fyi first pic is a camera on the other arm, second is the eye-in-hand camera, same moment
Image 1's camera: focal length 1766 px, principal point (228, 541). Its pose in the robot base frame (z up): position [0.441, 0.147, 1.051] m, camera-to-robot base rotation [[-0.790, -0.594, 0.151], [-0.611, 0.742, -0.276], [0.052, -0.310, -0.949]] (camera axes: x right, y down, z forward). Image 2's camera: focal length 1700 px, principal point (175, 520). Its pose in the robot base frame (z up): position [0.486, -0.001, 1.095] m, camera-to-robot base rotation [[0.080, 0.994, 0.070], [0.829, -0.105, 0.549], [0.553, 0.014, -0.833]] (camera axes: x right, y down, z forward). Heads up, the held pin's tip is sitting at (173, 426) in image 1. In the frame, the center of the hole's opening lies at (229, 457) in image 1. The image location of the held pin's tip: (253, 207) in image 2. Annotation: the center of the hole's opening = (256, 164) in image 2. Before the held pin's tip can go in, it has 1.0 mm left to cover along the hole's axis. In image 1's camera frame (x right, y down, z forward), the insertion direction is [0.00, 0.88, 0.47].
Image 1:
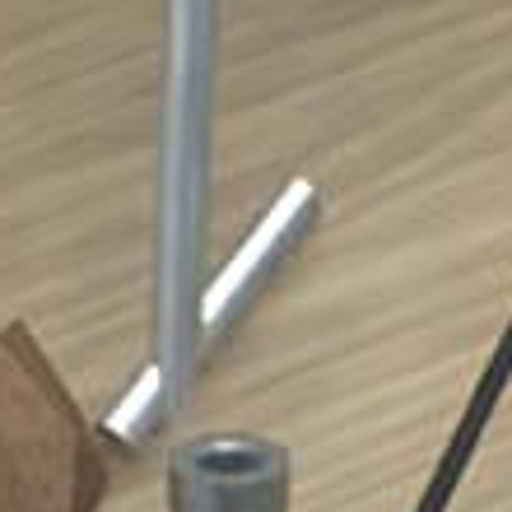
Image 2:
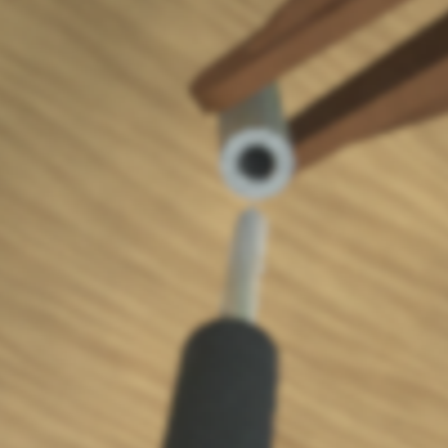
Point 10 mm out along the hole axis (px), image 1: (229, 311)
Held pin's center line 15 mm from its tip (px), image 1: (183, 199)
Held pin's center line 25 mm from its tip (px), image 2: (239, 298)
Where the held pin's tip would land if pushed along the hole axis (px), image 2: (253, 204)
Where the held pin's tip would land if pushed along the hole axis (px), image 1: (173, 440)
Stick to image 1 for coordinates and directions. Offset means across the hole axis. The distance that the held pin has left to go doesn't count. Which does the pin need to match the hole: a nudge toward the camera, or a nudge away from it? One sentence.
It needs a nudge toward the camera.
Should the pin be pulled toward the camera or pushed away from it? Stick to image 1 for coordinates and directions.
pulled
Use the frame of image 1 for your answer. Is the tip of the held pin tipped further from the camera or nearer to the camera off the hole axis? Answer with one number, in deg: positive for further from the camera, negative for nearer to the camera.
-4
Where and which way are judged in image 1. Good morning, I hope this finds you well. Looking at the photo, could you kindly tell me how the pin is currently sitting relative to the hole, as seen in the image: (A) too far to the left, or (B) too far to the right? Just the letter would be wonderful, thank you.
A
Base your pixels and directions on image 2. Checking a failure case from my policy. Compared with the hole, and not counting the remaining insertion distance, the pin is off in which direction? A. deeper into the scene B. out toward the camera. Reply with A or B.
A
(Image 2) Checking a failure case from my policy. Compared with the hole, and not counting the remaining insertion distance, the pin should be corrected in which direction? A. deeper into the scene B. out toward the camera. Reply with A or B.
B
